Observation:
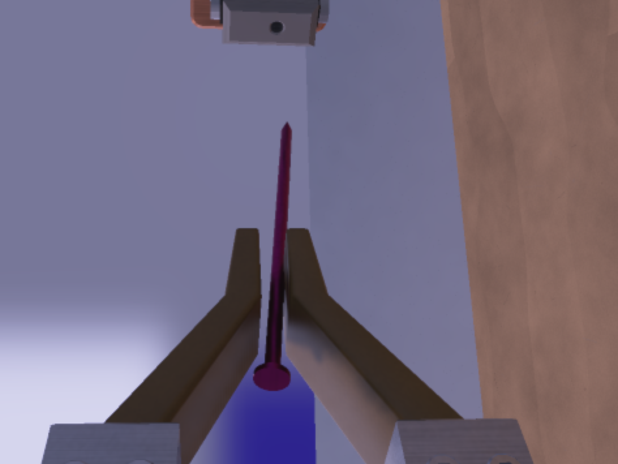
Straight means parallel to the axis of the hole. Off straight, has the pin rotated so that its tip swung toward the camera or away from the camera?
Away from the camera
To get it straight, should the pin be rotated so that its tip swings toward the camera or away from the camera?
Toward the camera
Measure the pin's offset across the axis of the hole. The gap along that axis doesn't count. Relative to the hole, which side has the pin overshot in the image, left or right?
Right
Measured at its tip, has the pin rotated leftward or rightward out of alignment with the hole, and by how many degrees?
Rightward, 4.2°
